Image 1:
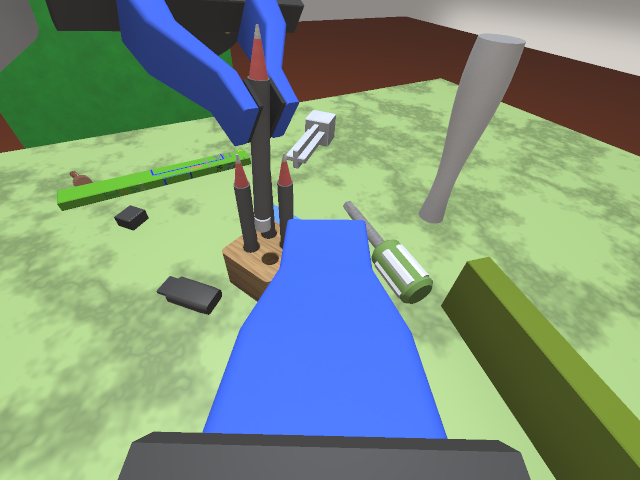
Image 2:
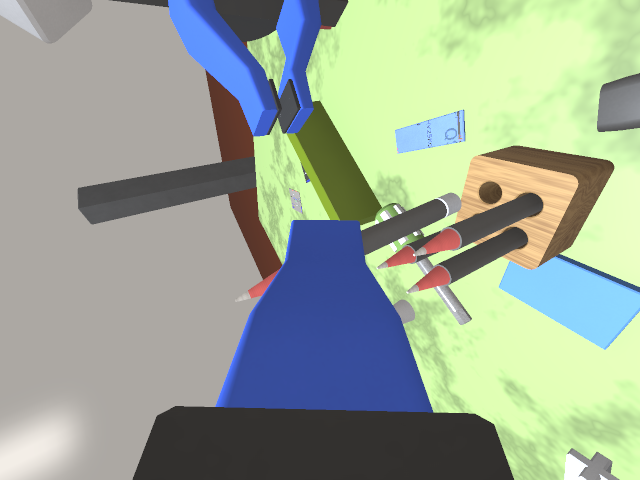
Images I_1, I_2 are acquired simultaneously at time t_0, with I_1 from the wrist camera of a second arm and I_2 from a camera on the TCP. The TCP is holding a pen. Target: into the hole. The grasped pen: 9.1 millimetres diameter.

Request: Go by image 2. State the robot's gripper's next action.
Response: Swing the pen's rear end 3.4° up in the image and 3.2° closer to the camera, pivoting on its leading end. Move the pen 0.0018 m down in the image and 0.0023 m farther from the camera. Then push it straight in.
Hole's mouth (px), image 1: (270,258)
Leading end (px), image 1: (262,228)
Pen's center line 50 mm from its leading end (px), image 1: (260,147)
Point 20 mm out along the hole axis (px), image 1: (268,236)
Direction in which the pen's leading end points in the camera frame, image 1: [-0.10, 0.75, 0.65]
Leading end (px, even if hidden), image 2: (453,201)
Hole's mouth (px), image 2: (489,193)
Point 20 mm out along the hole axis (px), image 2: (462,203)
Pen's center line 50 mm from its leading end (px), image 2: (361,243)
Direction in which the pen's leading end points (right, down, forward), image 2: [0.87, -0.36, 0.34]
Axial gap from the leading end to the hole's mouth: 0.0278 m
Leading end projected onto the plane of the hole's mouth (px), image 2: (492,188)
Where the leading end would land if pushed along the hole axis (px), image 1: (266,260)
